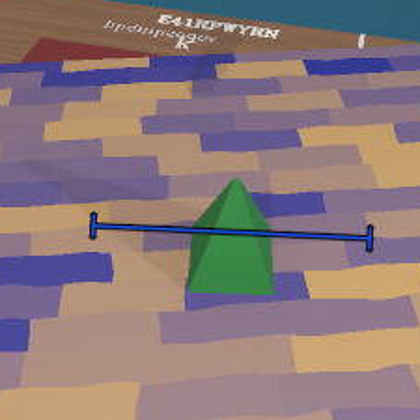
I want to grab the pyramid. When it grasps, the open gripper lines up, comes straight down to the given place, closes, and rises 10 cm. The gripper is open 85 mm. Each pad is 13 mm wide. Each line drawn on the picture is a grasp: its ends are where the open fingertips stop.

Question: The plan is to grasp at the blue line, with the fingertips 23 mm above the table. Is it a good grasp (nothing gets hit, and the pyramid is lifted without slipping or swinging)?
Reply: Yes.
